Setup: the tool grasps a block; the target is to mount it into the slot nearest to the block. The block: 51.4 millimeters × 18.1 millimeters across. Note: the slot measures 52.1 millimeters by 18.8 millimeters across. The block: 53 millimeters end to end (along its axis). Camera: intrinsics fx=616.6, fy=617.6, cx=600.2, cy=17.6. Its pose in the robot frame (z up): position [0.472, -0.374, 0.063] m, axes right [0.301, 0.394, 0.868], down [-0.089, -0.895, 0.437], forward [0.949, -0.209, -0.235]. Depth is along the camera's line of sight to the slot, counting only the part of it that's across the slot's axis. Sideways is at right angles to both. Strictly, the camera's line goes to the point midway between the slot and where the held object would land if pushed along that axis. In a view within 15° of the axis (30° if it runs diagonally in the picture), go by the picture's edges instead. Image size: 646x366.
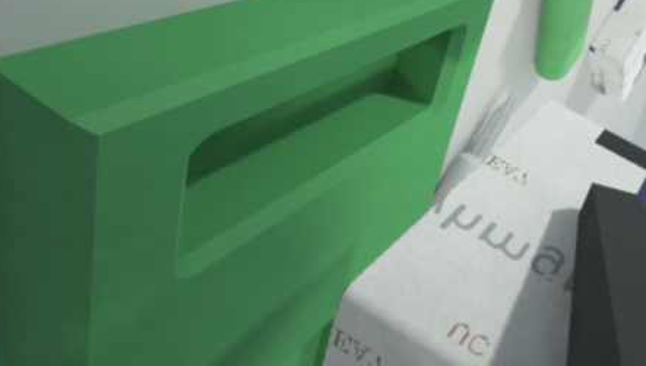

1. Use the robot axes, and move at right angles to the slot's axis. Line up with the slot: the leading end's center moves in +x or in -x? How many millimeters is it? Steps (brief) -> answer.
Move down in the image ≈ -3.0 mm, along [-0.55, -0.83, 0.00]
Move away from the camera ≈ 3.0 mm, along [0.83, -0.55, 0.00]
x: -3.0 × -0.55 + 3.0 × 0.83 = 4.1 mm
So: +x, 4.1 mm

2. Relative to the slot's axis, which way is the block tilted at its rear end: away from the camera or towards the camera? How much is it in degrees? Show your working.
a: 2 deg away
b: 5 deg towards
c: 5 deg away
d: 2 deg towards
If it were straight, the block would be seen about 74° from end-on
It's seen about 76° from end-on
Its rear end leans 76 - 74 = 2° away from the camera, so its leading end points towards the camera
So: a

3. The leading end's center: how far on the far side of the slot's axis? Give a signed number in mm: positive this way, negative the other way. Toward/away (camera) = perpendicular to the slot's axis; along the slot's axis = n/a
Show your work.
Leading end at (458, 216), slot at (353, 125)
Gap along the axis ≈ 23.3 mm
Pushed straight in, it lands at (333, 137)
Its miss has a component of 9.3 px towards the camera
Scale that way ≈ 3.14 px/mm
Offset = 9.3 / 3.14 = 3.0 mm
So: -3.0

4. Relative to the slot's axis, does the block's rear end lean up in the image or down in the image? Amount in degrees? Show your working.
Leading end at (458, 216)
10 mm back along its center line: (518, 252)
If it were straight, that would be at (517, 253)
The difference has a component of 1.8 px up in the image
At about 7.76 px/mm, that's 1.8 / 7.76 = 0.2 mm
Its rear end leans asin(0.2 / 10) = 1° that way, so its leading end points down in the image
So: up, 1 deg

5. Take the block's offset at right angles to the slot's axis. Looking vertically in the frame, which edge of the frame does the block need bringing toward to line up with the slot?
The top edge

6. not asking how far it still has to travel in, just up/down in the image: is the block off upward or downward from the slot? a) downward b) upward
a

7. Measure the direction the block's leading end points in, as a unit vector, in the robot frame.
[-0.03, 0.00, -1.00]

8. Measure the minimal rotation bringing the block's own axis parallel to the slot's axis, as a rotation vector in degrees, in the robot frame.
[0, -2, 0]

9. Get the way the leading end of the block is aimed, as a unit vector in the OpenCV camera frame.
[-0.88, -0.43, 0.20]

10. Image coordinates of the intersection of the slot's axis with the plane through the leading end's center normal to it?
(475, 201)
